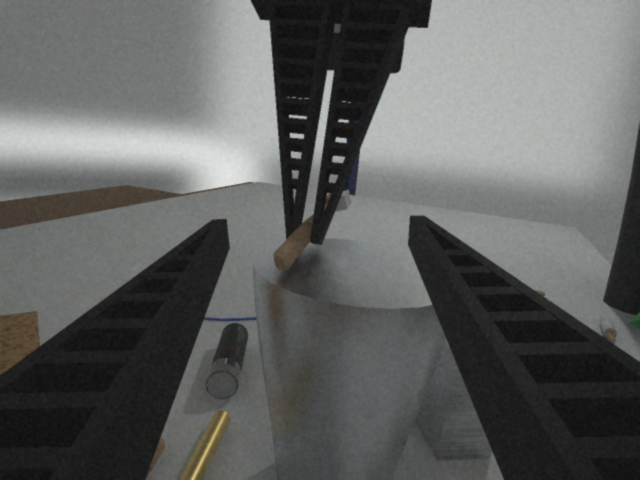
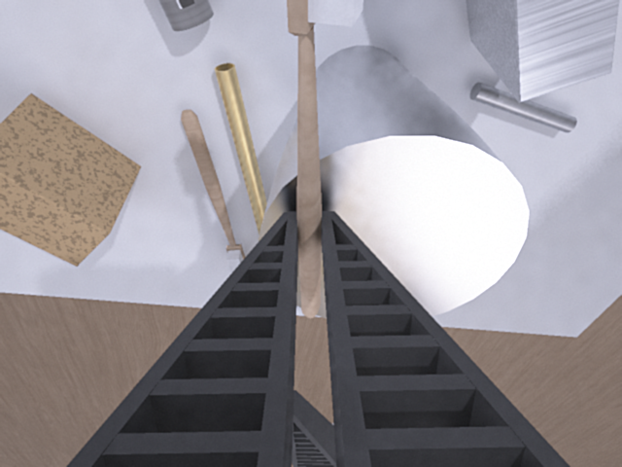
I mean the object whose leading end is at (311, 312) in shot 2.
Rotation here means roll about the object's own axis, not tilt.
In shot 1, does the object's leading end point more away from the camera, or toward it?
Toward

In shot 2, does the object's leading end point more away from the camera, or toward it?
Away

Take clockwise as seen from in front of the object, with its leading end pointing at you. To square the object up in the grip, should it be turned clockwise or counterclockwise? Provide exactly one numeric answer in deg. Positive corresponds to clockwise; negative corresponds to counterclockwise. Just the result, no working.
18

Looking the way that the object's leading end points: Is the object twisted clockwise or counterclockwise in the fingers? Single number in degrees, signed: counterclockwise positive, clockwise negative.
-18

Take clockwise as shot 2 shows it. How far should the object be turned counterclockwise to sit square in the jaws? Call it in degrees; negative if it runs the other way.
18
